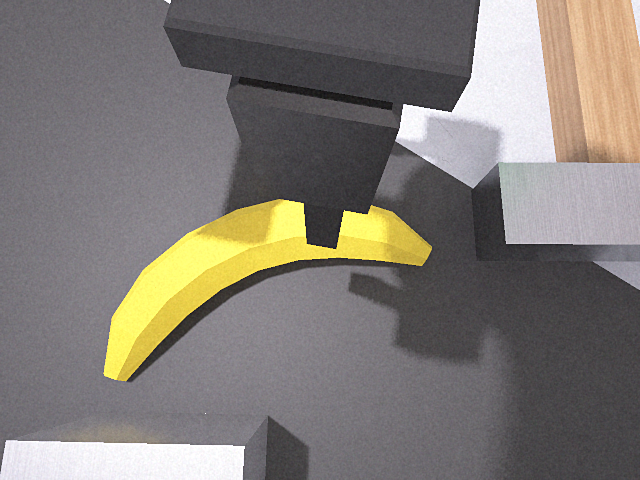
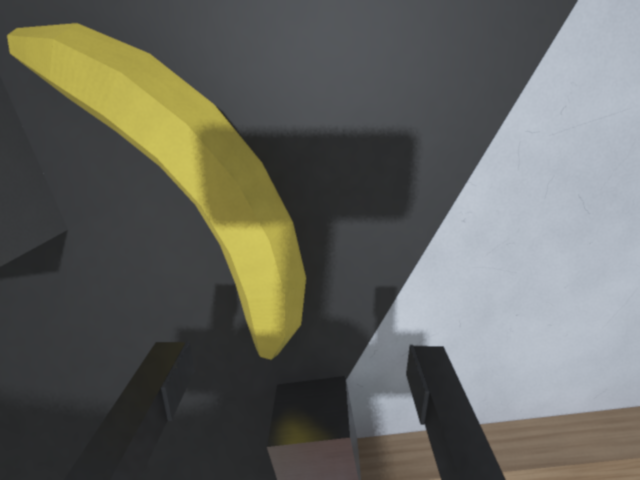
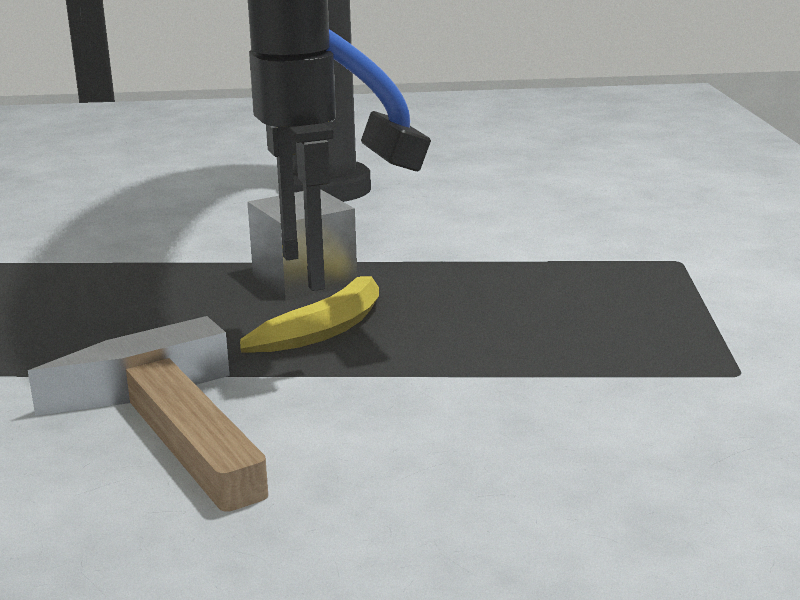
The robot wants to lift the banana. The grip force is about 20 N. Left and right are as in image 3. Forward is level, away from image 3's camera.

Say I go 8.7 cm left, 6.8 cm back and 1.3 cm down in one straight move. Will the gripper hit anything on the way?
No.
